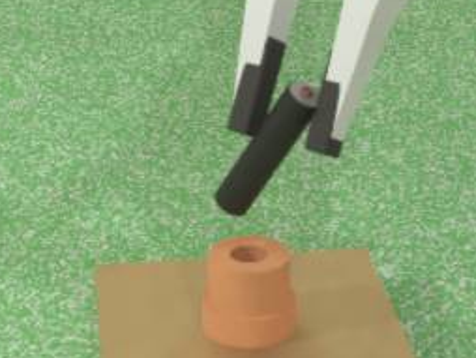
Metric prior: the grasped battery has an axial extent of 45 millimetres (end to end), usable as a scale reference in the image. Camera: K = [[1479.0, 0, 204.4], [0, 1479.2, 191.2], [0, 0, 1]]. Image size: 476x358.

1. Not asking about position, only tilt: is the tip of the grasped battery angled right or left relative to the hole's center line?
left
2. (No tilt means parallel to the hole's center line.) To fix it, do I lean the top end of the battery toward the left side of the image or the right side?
Left side
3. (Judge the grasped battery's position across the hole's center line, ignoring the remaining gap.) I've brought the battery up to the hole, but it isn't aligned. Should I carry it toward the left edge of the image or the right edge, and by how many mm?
The right edge, 5 mm
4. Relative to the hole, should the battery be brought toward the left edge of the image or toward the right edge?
It should be brought toward the right edge.
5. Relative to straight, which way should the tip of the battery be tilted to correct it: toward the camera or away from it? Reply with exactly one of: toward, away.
toward
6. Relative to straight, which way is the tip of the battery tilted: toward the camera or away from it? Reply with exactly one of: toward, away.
away
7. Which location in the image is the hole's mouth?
[248, 253]
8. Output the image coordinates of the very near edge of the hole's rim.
[249, 262]
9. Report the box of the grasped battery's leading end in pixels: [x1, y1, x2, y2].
[214, 189, 246, 216]
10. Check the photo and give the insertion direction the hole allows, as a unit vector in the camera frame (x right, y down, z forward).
[0.02, 0.91, 0.42]
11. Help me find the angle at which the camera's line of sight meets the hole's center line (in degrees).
63°
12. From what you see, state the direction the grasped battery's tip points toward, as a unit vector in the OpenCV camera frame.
[-0.44, 0.66, 0.61]
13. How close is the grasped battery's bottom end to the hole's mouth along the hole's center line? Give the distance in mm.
16 mm
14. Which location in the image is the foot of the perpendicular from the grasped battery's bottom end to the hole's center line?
[248, 203]
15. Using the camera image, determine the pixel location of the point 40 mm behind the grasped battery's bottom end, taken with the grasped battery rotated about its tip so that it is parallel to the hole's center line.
[229, 68]
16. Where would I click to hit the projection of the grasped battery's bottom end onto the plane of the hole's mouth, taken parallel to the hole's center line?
[231, 253]
